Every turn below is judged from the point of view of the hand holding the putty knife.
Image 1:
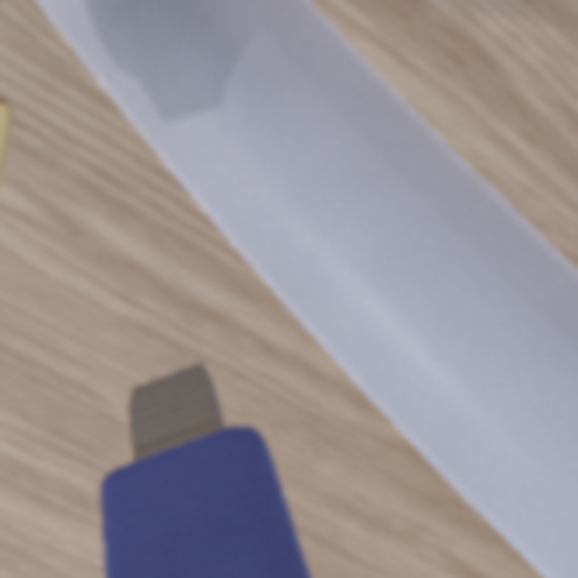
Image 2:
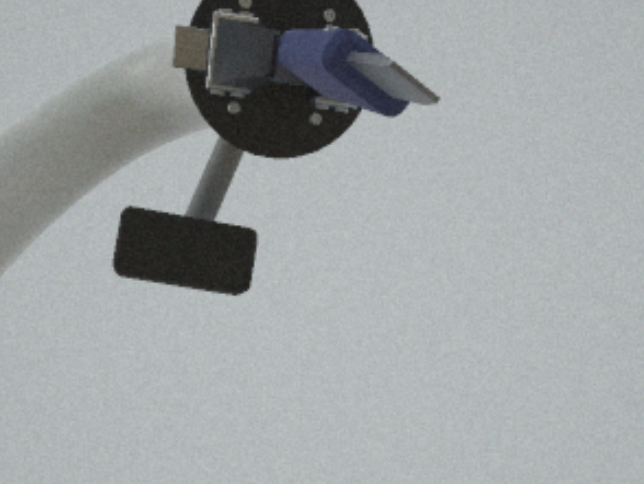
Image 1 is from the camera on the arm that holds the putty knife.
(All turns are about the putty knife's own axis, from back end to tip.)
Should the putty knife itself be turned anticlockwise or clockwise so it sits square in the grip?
clockwise
